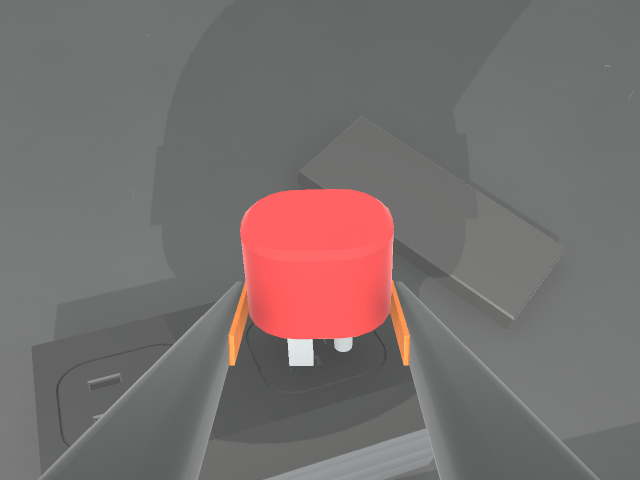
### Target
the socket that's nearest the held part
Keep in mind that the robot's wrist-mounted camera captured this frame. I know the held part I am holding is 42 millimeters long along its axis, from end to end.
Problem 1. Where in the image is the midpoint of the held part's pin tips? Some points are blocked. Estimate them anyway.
(321, 347)
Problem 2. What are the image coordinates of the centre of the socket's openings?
(315, 343)
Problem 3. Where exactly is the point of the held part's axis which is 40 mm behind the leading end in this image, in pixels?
(316, 223)
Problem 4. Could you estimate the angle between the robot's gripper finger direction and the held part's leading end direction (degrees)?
70°
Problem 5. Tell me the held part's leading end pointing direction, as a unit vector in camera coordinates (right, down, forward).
[0.03, 0.81, 0.58]
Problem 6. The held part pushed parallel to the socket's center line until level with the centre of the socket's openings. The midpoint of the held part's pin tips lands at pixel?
(321, 348)
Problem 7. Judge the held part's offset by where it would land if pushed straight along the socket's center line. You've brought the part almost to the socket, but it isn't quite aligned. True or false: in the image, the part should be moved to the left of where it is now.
True
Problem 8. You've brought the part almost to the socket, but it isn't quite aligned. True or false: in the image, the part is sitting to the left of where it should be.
False
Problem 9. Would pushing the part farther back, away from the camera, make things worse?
No
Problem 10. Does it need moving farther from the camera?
Yes.
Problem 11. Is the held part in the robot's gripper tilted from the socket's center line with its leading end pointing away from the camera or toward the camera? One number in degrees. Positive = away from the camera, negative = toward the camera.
1
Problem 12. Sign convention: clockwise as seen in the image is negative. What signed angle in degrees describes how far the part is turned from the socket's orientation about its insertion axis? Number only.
-21
